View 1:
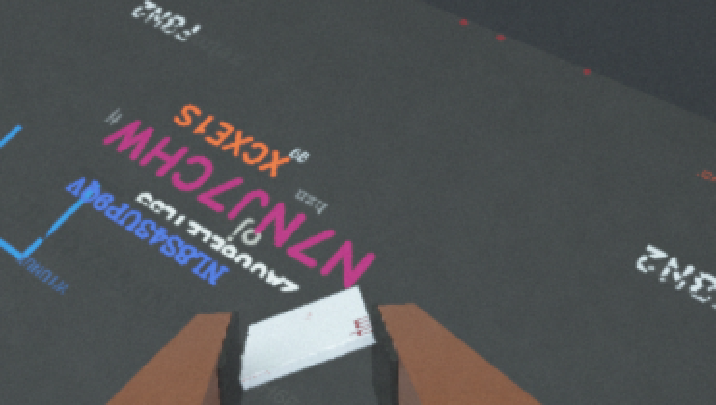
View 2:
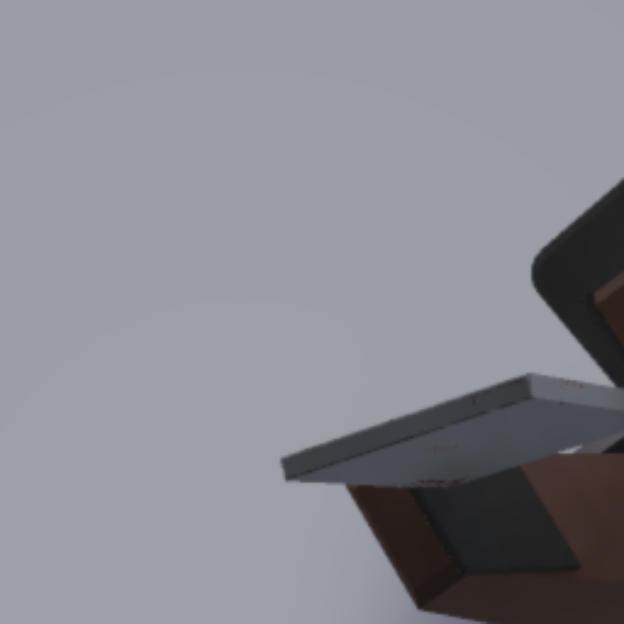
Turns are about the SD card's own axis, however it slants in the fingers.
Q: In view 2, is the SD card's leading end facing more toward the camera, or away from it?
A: Toward
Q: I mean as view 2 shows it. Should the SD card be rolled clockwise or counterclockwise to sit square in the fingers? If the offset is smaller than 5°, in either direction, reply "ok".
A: Counterclockwise
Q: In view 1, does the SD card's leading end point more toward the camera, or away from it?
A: Away
